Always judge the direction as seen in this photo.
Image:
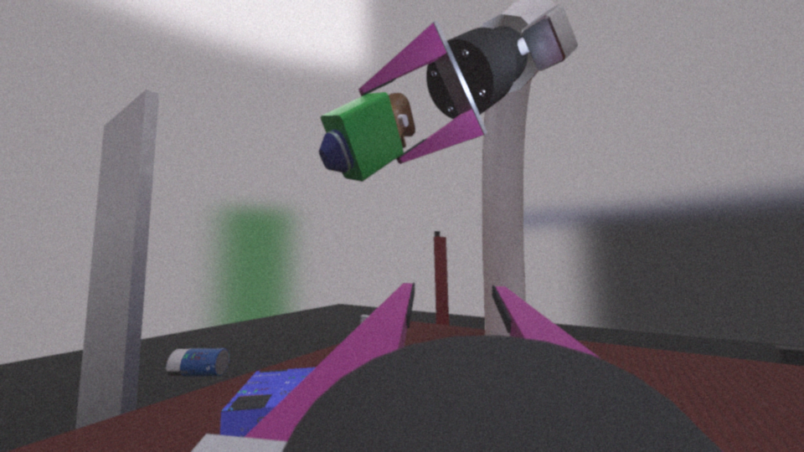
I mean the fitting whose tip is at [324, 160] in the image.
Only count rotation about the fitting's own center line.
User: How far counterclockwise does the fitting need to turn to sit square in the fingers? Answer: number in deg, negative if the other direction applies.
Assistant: 19.8
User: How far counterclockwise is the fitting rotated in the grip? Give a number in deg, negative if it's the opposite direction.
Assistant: -19.8
